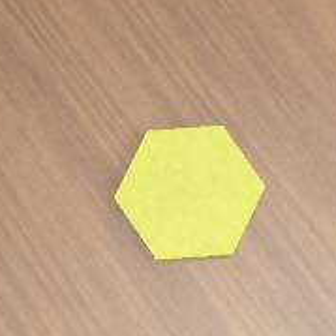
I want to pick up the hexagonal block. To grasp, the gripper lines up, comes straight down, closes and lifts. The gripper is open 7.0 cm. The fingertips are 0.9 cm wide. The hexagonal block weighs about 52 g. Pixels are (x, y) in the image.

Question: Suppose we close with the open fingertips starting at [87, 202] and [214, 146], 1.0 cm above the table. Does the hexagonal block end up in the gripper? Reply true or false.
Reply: false
